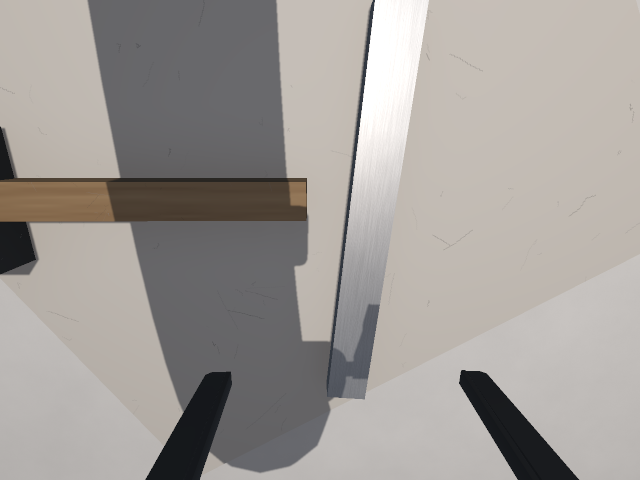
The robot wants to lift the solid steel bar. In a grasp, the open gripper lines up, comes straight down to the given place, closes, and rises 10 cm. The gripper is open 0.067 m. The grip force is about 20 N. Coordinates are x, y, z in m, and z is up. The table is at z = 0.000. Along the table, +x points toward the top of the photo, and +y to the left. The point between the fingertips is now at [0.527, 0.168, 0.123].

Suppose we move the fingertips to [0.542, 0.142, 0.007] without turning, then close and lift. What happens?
It's held firmly, and lifts cleanly.

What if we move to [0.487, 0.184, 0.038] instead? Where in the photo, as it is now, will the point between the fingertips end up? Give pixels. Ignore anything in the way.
[302, 333]

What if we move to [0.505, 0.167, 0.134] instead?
[349, 471]
